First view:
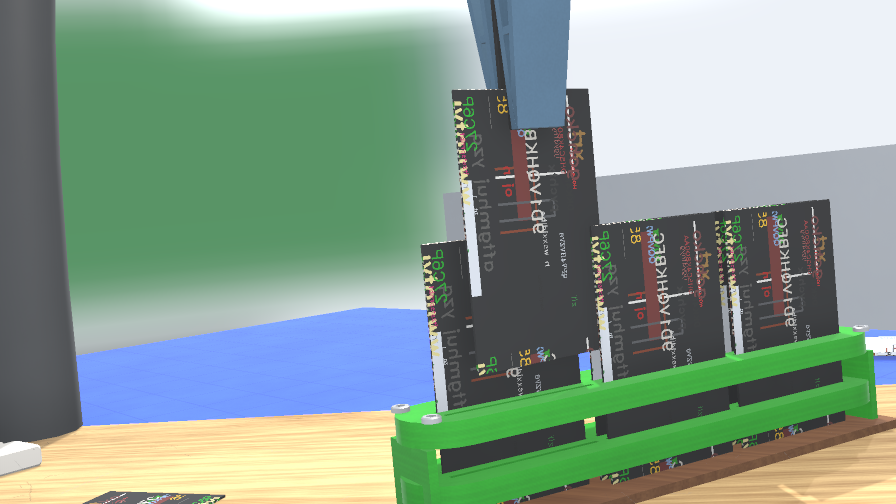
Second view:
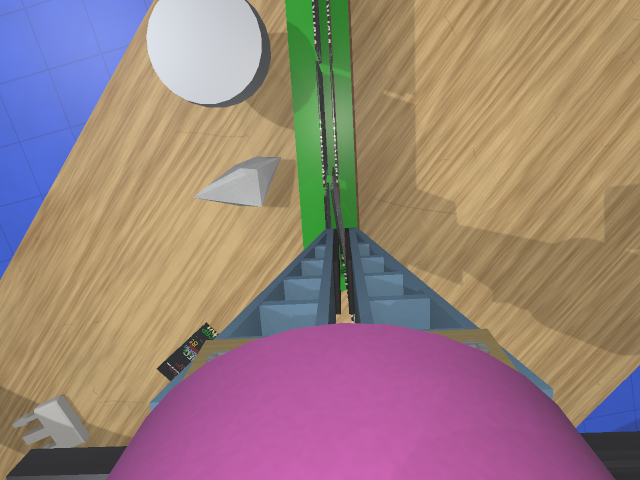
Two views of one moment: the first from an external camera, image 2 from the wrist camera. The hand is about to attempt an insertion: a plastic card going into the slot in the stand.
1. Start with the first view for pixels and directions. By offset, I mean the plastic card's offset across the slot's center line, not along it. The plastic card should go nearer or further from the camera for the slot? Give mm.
Nearer, 4.6 mm.
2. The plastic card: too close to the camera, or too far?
Too far
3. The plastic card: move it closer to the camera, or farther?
Closer
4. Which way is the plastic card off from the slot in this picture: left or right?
right
